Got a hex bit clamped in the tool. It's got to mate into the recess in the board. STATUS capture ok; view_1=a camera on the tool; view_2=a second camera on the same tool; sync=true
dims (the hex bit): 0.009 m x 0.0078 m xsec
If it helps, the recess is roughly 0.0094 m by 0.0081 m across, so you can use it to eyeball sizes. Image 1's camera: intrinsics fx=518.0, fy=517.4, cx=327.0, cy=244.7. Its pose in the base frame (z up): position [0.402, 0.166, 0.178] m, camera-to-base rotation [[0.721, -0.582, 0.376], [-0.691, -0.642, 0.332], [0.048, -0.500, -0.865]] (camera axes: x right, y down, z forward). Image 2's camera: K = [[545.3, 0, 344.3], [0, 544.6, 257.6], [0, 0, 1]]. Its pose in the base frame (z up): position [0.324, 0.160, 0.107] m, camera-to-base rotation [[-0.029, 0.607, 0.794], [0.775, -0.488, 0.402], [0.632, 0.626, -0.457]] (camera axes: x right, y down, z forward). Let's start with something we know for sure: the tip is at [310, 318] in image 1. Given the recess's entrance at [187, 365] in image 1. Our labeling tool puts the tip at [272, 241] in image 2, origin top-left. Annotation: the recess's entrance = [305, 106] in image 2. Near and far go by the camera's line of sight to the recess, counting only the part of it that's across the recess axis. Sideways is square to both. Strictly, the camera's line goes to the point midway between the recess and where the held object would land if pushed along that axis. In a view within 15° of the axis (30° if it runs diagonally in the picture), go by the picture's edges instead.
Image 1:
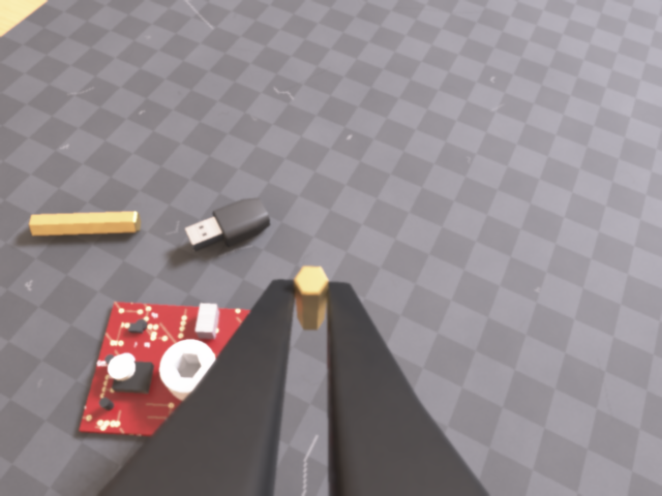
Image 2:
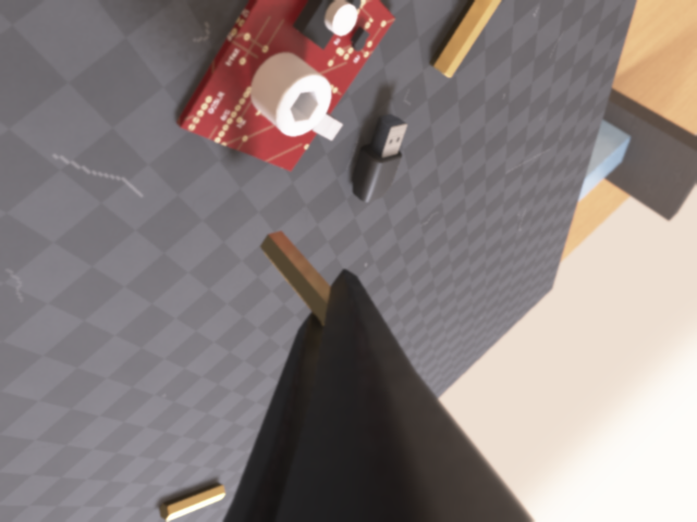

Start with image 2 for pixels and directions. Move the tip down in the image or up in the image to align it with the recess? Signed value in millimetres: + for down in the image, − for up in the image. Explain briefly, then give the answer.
Tip at [272, 241], recess at [305, 106]
Gap along the axis ≈ 3.5 mm
Pushed straight in, it lands at [265, 234]
Its miss has a component of 119.0 px down in the image
Scale that way ≈ 3.65 px/mm
Offset = 119.0 / 3.65 = 32.6 mm
=> -32.6
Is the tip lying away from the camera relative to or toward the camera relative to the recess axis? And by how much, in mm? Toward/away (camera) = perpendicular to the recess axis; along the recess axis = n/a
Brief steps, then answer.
Image 2: tip at [272, 241], recess at [305, 106]
Image 1: tip at [310, 318], recess at [187, 365]
Let g be the gap along the axis, d the offset away from image 2's camera, and s the offset downward in image 2
s ≈ 32.6 mm
In image 2 it looks 16.2 mm out along the axis: 0.76 g + 0.64 d - 0.1 s = 16.2
In image 1 it looks 40.3 mm across the axis (right is positive): 0.81 d + 0.59 s = 40.3
Solving: g = 3.7 mm, d = 26.0 mm
=> away, 26.0 mm
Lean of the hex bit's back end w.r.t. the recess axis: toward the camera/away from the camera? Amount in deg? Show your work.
Tip at [272, 241]
20 mm back along its center line: [308, 284]
If it were straight, that would be at [313, 285]
The difference has a component of 4.2 px toward the camera
At about 1.73 px/mm, that's 4.2 / 1.73 = 2.4 mm
Its back end leans asin(2.4 / 20) = 7° that way, so its tip points away from the camera
=> toward, 7 deg
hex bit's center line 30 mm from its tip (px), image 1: [311, 290]
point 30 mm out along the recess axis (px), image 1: [166, 332]
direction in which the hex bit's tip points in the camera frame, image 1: [-0.03, 0.39, 0.92]
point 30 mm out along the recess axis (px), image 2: [384, 172]
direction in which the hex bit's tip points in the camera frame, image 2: [-0.57, -0.60, 0.56]
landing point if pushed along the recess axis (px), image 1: [310, 322]
